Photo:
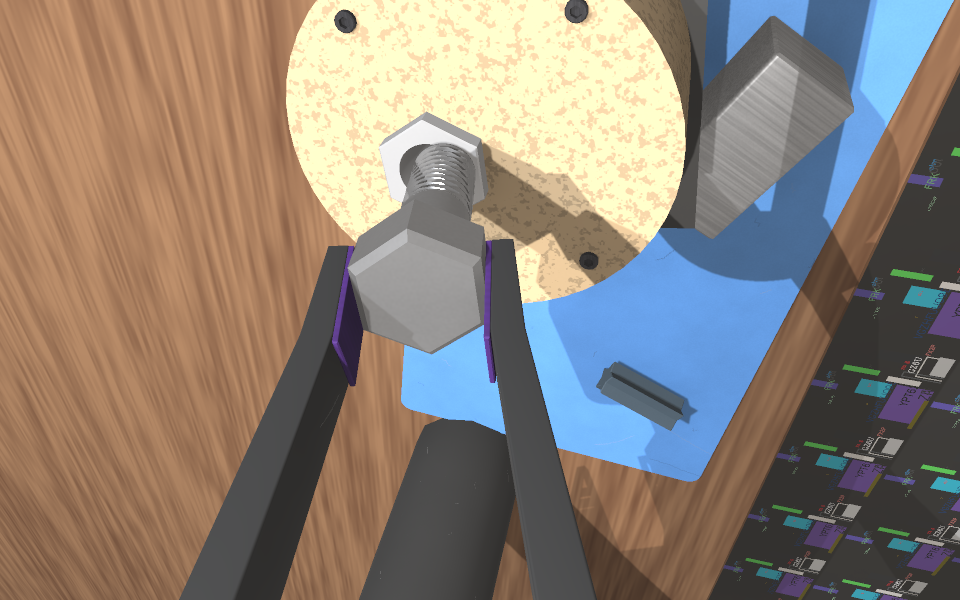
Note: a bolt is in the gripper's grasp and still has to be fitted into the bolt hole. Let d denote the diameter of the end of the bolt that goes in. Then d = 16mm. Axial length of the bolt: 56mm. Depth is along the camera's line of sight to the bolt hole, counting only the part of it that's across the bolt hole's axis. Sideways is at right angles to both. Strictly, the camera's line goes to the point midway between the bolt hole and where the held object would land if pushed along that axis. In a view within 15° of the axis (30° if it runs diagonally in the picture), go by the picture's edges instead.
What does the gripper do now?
Tilt the bolt's rear end 7° to the left and 10° further from the camera, pivoting on its leading end. Shift the bolt 2.6 mm to the left and 3.7 mm further from the camera. Then push it straight in.
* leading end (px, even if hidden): (444, 171)
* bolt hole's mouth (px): (431, 174)
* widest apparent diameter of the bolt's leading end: 59 px
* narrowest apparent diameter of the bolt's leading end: 53 px
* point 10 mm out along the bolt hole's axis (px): (420, 195)
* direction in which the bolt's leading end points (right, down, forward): [0.04, -0.57, 0.82]
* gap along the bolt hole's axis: 1.7 mm
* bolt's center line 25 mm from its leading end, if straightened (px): (414, 229)
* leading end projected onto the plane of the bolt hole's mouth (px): (446, 168)
